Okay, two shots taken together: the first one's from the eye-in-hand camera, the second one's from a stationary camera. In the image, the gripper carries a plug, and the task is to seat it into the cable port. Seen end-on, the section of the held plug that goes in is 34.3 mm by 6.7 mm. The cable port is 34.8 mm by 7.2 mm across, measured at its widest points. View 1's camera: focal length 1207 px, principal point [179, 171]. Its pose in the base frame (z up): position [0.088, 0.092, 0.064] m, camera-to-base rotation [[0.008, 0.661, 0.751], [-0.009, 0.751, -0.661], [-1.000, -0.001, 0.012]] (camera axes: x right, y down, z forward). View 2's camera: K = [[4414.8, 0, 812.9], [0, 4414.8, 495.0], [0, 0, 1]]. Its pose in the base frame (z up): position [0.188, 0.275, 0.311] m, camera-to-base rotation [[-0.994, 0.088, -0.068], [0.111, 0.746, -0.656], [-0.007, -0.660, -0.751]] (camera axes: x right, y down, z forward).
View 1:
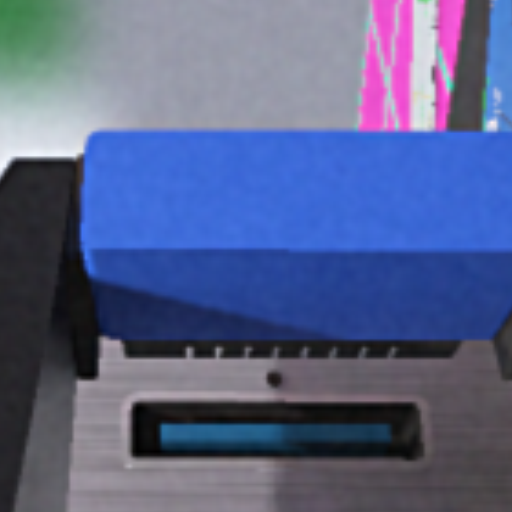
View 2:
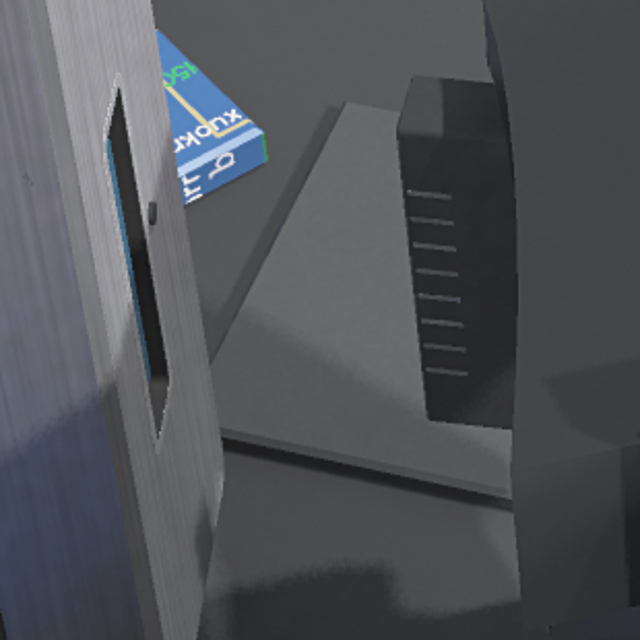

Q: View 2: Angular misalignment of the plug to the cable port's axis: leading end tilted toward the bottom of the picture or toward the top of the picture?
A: up
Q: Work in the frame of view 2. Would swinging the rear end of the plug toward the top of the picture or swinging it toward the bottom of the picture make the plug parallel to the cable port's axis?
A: up
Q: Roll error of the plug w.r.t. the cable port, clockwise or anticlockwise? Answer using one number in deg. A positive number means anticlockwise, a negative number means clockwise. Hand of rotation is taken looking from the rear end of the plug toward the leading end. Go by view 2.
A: 0
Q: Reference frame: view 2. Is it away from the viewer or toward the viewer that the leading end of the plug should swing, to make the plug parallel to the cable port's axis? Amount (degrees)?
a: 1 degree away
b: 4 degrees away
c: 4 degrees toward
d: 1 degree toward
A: c
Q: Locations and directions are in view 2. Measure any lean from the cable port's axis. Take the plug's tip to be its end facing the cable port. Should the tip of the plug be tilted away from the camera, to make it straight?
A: No
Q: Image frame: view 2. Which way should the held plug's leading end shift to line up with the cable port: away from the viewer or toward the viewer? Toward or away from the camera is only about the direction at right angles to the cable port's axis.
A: toward
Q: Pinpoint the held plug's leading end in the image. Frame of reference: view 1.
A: [287, 328]
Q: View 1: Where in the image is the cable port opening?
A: [275, 430]
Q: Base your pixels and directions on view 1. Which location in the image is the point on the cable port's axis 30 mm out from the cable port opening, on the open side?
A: [293, 321]
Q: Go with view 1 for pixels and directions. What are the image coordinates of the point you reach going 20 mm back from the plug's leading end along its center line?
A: [303, 256]
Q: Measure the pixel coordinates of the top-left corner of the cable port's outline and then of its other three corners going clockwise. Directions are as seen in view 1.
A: [131, 401], [419, 401], [425, 460], [129, 458]
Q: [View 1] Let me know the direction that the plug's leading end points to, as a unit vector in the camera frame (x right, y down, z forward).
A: [0.01, 0.44, 0.90]
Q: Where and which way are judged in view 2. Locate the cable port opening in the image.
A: [138, 269]
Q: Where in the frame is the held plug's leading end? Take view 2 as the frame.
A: [419, 252]
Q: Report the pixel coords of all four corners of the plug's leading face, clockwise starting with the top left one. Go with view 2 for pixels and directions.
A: [412, 70], [442, 366], [426, 424], [394, 129]
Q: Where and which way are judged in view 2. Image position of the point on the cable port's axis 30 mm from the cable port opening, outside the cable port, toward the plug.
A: [507, 279]
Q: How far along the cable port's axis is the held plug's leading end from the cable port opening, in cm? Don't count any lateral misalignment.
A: 2.26 cm
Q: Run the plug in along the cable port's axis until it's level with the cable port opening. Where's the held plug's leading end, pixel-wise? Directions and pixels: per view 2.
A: [143, 245]
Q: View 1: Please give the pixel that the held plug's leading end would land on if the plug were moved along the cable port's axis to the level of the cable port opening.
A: [274, 408]
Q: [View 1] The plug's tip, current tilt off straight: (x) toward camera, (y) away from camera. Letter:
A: y
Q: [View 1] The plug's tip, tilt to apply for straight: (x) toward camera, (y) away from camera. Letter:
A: x
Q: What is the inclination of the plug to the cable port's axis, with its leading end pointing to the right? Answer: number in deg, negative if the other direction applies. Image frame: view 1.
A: -1
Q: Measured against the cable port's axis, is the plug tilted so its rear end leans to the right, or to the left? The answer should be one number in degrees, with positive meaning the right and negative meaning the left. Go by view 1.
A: 1
